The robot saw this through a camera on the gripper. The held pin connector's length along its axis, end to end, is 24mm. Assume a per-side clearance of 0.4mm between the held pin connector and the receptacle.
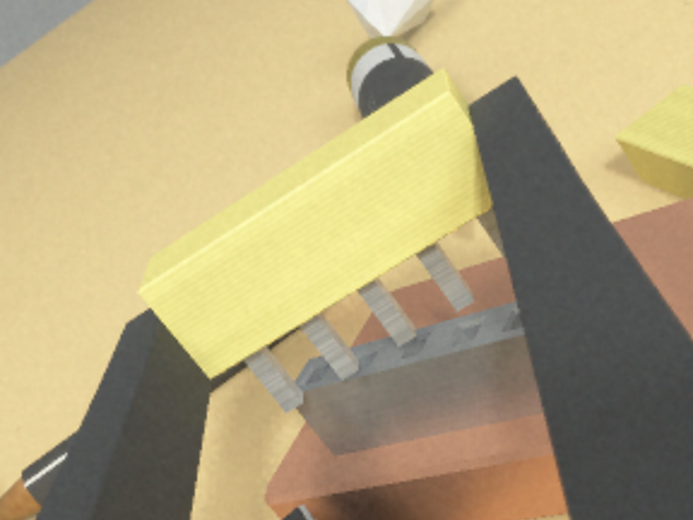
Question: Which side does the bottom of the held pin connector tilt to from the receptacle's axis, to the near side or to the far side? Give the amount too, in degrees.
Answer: 0 degrees
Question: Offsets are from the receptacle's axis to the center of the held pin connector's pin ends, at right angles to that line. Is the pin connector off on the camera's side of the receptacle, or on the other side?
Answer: the camera's side
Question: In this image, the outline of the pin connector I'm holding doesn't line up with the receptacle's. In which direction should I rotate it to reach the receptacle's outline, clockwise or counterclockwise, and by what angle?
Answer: Clockwise, 29°.
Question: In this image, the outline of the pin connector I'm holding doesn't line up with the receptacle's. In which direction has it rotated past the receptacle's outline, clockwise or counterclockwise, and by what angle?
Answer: Counterclockwise, 29°.
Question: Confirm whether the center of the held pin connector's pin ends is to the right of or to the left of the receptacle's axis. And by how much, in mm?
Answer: 0.2 mm right
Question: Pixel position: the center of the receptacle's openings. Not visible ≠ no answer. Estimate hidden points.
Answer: [412, 346]
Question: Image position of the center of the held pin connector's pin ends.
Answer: [406, 336]
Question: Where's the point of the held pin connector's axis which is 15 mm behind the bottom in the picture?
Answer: [334, 238]
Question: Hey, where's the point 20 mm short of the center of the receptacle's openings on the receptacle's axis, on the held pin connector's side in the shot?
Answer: [315, 217]
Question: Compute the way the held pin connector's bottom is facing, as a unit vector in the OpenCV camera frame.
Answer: [0.56, 0.76, 0.33]
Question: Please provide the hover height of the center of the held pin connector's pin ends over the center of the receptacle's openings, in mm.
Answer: 2.0
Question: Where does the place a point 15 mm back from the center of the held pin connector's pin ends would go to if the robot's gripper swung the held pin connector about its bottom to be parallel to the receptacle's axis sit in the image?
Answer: [334, 238]
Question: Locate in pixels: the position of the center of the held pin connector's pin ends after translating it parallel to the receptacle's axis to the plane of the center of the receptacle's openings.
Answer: [416, 349]
